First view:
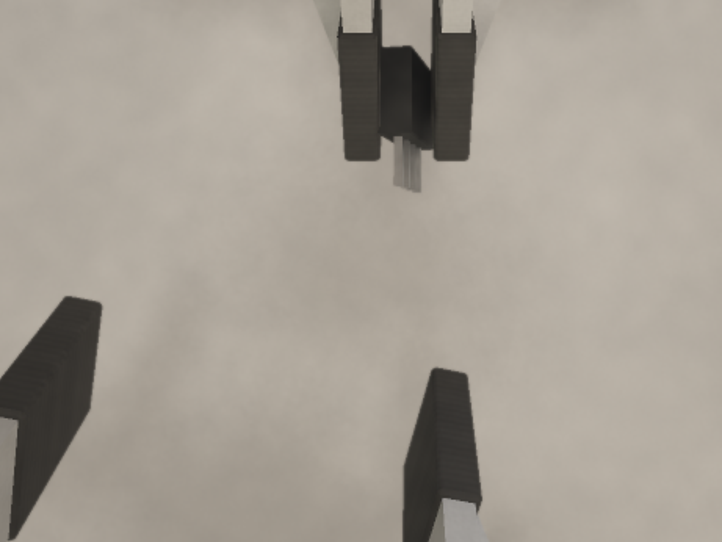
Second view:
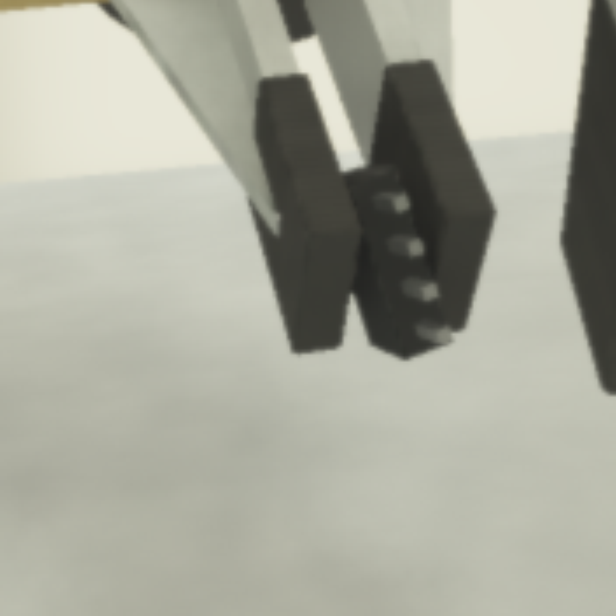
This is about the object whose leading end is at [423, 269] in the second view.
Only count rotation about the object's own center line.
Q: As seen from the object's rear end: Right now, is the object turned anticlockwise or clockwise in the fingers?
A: Clockwise

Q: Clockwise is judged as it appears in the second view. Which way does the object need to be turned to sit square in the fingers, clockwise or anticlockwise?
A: Clockwise

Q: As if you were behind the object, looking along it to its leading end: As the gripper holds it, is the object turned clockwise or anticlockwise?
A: Clockwise

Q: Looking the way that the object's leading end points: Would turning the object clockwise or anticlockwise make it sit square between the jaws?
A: Anticlockwise
